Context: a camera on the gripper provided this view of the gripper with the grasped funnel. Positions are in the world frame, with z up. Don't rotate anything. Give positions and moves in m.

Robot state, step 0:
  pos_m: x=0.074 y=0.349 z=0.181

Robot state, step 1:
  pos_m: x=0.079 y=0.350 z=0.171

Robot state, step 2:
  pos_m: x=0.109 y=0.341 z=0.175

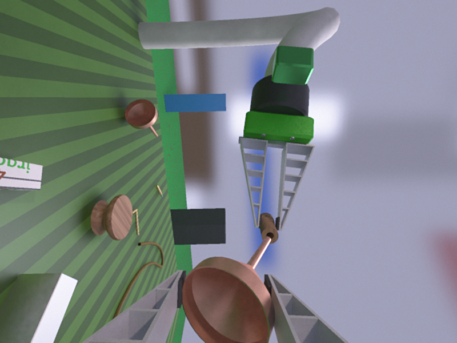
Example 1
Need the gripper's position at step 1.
x=0.079 y=0.350 z=0.171
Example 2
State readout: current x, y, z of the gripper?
x=0.109 y=0.341 z=0.175
